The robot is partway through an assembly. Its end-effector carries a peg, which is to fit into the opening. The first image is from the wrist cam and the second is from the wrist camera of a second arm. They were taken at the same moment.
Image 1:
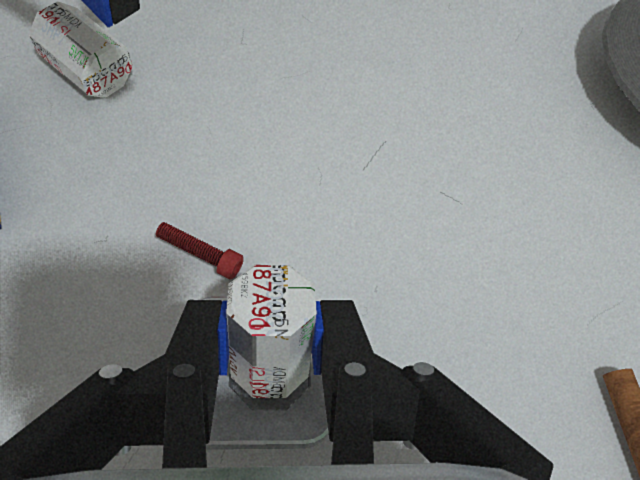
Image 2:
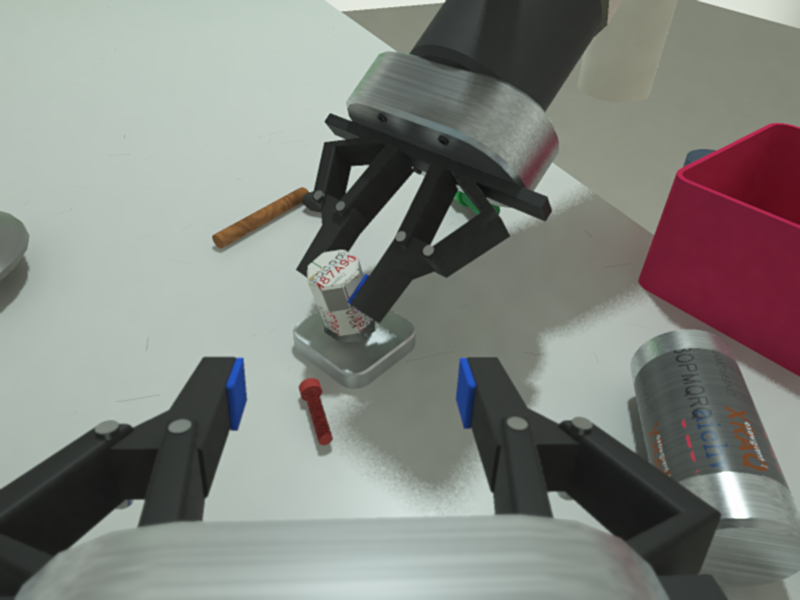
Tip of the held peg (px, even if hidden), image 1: [270, 365]
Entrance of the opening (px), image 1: [270, 369]
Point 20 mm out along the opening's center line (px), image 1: [270, 348]
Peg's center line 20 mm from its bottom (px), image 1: [271, 326]
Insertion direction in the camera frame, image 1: [-0.08, 0.48, 0.87]
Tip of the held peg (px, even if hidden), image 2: [350, 317]
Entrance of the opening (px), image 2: [350, 323]
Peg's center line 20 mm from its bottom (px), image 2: [340, 289]
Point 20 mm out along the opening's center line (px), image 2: [348, 290]
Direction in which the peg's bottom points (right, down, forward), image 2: [0.15, 0.64, 0.75]
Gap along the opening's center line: 4 mm
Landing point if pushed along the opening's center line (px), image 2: [350, 323]
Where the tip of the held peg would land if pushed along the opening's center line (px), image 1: [269, 369]

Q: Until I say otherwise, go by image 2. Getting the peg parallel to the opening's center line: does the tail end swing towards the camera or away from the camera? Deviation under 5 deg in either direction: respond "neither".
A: Away

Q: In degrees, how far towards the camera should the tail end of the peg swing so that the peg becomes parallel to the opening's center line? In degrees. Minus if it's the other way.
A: -9

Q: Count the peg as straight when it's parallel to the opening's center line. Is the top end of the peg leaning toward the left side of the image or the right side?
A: Left side

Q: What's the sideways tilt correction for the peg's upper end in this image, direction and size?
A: Right, 11°
